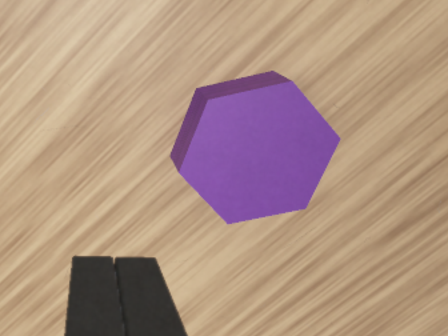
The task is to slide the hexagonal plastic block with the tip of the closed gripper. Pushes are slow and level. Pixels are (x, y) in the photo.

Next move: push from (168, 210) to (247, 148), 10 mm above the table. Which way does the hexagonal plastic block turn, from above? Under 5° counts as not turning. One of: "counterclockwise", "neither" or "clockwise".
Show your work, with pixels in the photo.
In the photo, it goes mostly right.
The center of mass is at (250, 147).
The push's line passes through the center of mass.
Pushing right, through the center of mass, slides it with almost no turn.
Answer: neither
